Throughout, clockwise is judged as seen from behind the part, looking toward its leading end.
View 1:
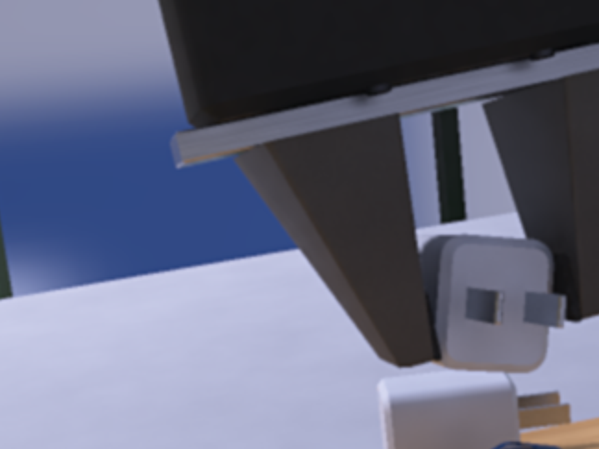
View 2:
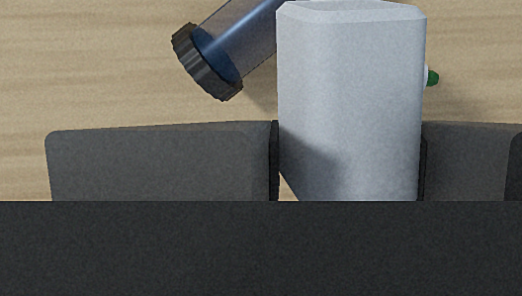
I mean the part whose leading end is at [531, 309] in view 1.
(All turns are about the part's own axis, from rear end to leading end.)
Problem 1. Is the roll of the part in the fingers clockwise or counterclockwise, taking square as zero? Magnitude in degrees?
18° counterclockwise
